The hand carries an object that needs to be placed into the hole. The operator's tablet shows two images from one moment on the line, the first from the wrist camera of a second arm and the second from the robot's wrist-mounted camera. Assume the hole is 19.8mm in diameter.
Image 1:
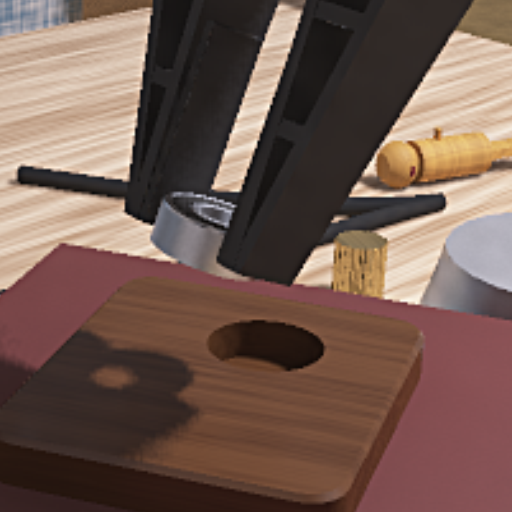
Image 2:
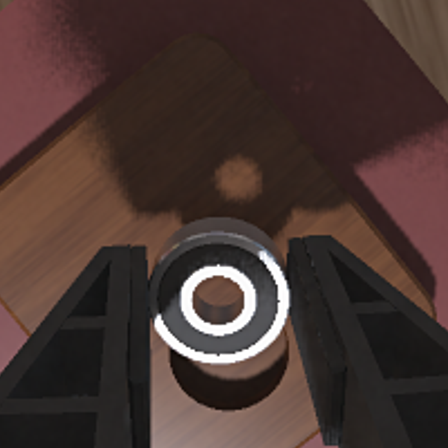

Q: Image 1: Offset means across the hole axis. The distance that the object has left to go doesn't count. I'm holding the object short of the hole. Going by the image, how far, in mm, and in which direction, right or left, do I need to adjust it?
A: 10.0 mm, right

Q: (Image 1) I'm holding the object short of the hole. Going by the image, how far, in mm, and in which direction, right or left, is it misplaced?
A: 10.0 mm, left

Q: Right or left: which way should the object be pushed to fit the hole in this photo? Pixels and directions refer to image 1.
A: It should be pushed to the right.

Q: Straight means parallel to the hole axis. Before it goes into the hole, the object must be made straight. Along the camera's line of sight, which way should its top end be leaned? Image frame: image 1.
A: Toward the camera

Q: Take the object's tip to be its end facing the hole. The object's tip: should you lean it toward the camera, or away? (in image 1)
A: away

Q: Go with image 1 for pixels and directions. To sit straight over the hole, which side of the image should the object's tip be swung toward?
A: Right

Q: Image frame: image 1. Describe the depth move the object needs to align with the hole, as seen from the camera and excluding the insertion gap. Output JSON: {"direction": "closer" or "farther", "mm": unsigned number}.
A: {"direction": "farther", "mm": 9.4}

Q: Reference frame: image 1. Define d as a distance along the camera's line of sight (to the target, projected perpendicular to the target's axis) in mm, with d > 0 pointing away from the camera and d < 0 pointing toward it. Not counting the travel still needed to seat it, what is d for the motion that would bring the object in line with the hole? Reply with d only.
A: 9.4
